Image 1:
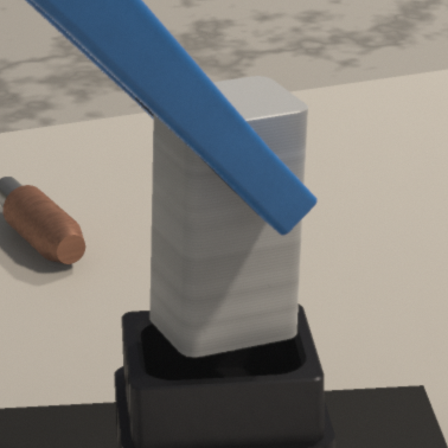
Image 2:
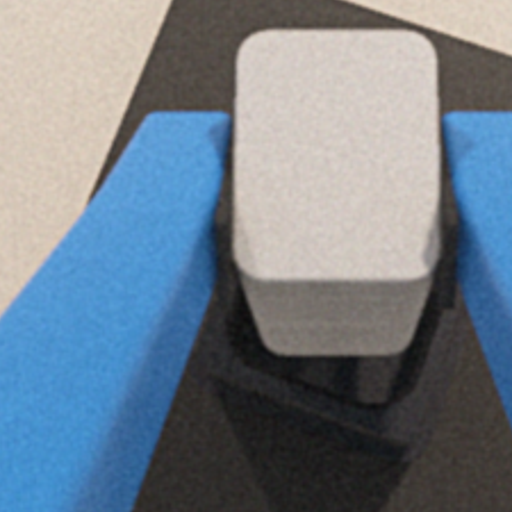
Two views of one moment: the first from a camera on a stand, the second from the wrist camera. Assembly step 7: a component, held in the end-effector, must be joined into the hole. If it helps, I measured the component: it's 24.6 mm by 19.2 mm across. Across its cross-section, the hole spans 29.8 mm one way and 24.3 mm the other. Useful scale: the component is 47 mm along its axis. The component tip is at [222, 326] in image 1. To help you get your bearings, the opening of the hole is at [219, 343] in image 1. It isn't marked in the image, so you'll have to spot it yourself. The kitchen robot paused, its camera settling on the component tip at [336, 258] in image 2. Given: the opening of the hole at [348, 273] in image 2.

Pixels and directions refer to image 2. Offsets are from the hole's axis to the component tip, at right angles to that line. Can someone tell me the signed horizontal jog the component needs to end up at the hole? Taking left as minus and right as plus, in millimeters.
+1.5 mm
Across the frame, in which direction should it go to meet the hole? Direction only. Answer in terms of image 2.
right
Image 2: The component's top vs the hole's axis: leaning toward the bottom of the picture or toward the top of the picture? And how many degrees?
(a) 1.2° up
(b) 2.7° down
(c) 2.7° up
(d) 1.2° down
c
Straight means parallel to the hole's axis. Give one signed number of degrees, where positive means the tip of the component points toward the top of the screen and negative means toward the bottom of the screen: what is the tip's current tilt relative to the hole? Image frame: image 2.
-2.7
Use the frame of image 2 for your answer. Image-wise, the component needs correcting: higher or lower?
Lower
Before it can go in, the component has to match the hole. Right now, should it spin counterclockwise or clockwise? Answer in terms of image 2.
clockwise
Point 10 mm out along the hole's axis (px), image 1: [218, 297]
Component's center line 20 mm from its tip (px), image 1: [225, 233]
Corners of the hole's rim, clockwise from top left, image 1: [138, 317], [287, 309], [305, 370], [147, 379]
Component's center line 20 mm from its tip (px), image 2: [336, 221]
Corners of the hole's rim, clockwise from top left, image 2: [300, 139], [473, 199], [398, 415], [220, 349]
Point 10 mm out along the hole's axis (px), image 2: [347, 261]
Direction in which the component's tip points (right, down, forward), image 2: [0.00, 0.29, 0.96]
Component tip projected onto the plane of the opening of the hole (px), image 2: [337, 262]
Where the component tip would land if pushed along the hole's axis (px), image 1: [222, 338]
